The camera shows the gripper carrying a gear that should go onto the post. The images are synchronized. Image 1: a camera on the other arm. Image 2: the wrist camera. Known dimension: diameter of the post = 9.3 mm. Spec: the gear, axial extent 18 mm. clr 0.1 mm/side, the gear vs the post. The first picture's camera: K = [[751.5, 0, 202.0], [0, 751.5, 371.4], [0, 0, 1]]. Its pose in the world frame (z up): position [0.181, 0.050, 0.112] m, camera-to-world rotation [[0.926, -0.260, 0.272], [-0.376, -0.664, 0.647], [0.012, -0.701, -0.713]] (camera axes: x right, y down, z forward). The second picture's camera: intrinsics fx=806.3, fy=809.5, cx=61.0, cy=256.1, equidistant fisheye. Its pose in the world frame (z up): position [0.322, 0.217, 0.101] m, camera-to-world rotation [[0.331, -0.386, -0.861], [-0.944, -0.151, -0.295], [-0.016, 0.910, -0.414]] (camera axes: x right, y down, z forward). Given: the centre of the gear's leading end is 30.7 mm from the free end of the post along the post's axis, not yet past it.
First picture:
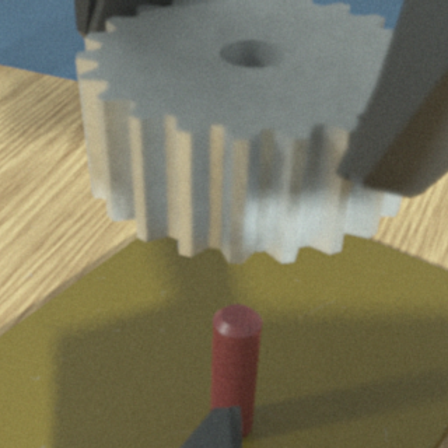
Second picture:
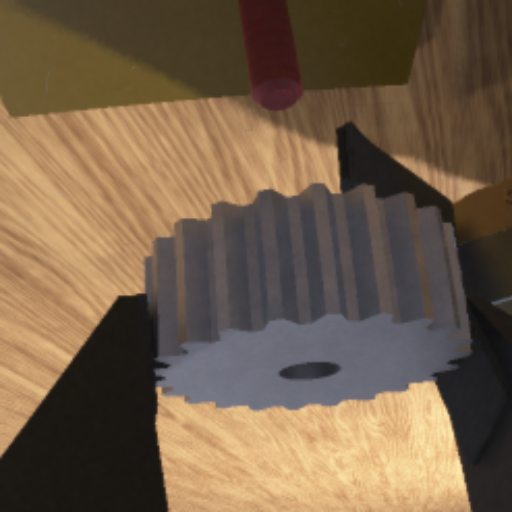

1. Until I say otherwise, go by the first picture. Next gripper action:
It's lined up and straight, so guide it straight on.
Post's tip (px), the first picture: (237, 315)
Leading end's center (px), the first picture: (247, 168)
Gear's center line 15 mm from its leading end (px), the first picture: (252, 74)
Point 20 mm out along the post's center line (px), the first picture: (243, 225)
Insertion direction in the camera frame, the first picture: [-0.01, 0.70, 0.71]
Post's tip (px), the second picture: (278, 100)
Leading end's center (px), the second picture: (299, 260)
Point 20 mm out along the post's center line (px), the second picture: (292, 200)
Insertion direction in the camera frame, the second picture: [0.02, -0.91, 0.41]
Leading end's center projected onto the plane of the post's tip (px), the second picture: (278, 100)
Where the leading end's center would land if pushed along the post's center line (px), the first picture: (238, 315)

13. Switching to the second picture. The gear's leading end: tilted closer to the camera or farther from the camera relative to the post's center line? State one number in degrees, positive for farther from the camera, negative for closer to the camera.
0.0

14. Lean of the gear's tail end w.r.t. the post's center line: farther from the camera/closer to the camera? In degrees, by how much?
0.0°
